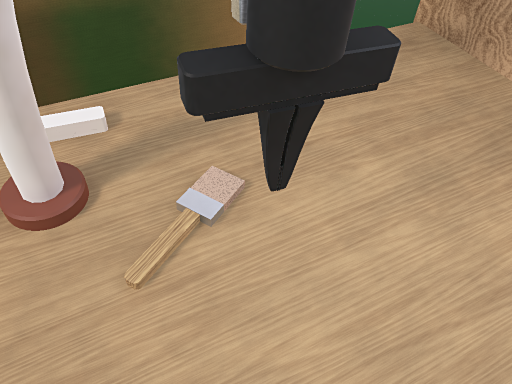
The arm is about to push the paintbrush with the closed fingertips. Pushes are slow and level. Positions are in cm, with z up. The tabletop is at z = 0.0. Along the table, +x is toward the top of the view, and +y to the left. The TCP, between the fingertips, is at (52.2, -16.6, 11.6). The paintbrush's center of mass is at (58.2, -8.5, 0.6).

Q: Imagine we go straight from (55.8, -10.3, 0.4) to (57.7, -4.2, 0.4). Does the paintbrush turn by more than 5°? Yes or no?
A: Yes
